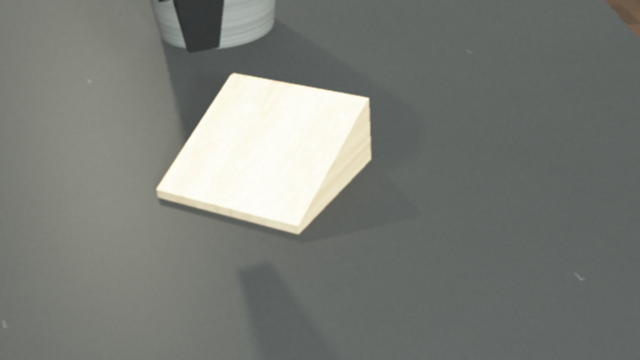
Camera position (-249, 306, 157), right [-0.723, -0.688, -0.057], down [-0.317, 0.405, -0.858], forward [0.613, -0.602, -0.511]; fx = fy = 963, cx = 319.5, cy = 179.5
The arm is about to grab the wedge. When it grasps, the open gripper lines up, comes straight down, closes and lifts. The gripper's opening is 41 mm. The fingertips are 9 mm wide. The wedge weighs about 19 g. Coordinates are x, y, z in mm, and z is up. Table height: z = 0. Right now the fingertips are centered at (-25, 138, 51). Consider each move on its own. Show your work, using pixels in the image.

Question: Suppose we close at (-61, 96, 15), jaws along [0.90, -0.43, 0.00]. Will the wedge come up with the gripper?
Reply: Open fingertips: (345, 87) and (396, 138)
Their height above the table: 15 mm
Way in: clear.
The fingers overlap it by 8 mm from their tips.
They only catch its edge, so the first finger pushes it aside.
Answer: No.

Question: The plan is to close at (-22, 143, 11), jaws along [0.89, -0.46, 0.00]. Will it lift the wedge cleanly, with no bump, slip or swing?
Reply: Open fingertips: (171, 115) and (198, 170)
Their height above the table: 11 mm
Way in: clear.
The fingers overlap it by 1 mm from their tips.
They meet a corner or a slope.
That's too steep for friction to hold.
Answer: No.
